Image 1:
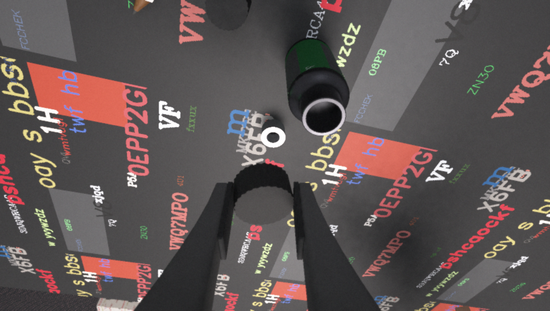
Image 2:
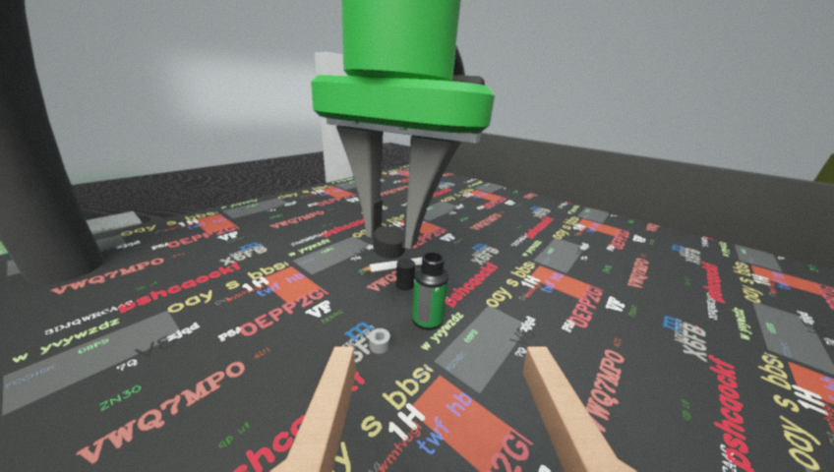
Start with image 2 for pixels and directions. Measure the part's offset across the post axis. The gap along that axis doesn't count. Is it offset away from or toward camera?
Toward

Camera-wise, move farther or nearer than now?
Farther

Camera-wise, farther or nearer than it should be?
Nearer

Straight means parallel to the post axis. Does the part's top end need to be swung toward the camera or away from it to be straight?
The top end needs to be swung away from the camera.

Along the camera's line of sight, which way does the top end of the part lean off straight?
Toward the camera

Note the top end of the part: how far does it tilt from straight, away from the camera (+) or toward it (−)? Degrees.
-7°

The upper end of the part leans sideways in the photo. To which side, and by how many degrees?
Right, 6°

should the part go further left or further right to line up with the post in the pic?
further right

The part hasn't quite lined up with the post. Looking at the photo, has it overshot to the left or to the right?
It has overshot to the left.

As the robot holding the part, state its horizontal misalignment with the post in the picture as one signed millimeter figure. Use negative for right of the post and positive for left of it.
+36 mm
